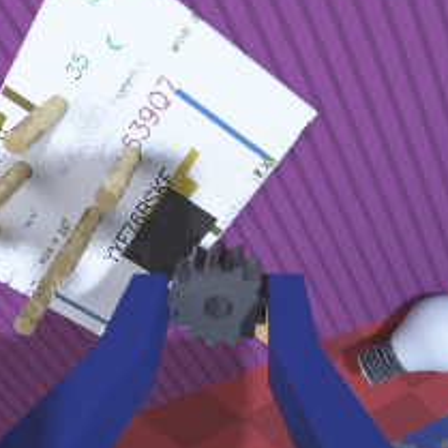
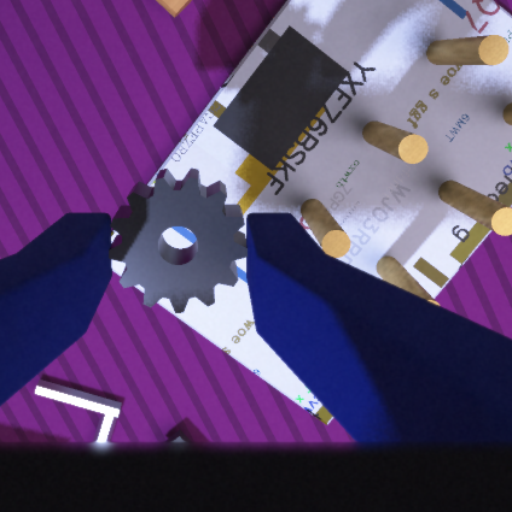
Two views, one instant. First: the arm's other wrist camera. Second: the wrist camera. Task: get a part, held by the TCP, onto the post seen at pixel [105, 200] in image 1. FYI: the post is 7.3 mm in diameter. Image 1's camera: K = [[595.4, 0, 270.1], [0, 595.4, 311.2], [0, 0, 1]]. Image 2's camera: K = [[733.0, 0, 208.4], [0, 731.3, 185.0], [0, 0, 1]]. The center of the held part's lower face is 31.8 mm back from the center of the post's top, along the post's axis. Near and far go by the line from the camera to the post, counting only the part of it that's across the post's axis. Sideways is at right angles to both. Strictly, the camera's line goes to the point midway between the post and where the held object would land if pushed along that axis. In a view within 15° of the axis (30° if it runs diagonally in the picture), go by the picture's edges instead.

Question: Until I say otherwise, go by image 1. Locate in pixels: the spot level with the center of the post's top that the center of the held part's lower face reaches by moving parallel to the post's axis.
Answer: [228, 232]
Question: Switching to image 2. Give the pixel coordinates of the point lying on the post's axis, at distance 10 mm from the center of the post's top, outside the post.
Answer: [343, 254]
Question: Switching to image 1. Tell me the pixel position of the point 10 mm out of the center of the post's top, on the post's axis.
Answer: [98, 214]
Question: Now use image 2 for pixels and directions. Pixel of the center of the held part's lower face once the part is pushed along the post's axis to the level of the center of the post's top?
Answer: [185, 201]
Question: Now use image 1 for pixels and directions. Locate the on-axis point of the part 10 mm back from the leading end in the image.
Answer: [218, 302]
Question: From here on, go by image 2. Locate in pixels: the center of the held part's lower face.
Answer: [180, 230]
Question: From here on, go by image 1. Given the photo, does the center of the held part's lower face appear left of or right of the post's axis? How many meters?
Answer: right, 0.0391 m
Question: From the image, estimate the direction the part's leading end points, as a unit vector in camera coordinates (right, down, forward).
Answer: [0.00, -0.55, 0.83]
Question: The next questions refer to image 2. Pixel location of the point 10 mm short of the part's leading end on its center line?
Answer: [178, 242]
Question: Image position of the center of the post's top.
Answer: [336, 244]
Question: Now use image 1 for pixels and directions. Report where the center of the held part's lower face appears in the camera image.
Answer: [221, 282]
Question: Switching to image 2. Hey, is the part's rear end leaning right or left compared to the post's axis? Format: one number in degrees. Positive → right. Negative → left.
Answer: 0
